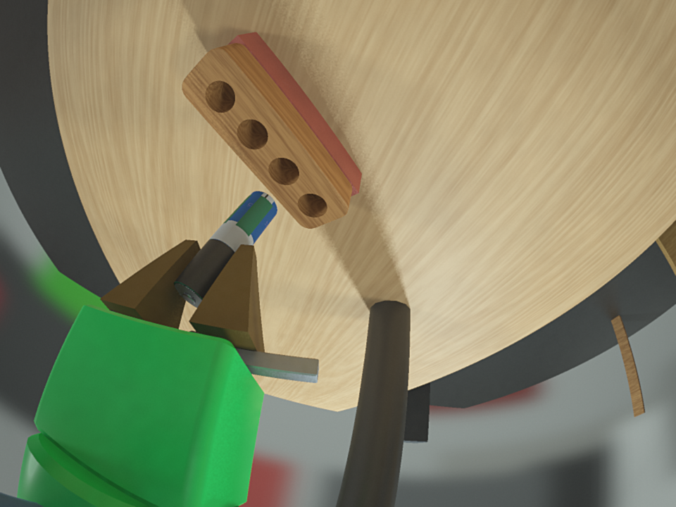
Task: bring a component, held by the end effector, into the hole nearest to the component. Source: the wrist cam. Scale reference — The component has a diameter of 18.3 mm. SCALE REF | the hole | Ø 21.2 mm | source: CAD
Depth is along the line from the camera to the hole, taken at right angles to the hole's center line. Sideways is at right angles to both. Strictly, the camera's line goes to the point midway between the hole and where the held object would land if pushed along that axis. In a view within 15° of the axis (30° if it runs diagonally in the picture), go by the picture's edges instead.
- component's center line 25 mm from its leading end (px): (238, 234)
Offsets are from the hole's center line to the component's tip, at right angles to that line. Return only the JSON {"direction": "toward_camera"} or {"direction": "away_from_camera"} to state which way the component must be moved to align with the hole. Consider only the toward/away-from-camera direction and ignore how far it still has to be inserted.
{"direction": "away_from_camera"}
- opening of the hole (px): (283, 171)
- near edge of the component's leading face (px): (268, 194)
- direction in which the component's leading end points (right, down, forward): [0.31, -0.69, 0.66]
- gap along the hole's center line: 0.0374 m
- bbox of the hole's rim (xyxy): [268, 157, 299, 185]
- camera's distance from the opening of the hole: 18.0 cm
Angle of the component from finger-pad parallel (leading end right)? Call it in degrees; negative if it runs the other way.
+14.3
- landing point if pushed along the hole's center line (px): (283, 169)
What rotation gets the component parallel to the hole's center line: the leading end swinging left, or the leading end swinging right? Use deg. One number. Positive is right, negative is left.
-8.9
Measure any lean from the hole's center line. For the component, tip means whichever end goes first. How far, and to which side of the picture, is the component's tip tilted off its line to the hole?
8.9° to the right
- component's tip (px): (263, 204)
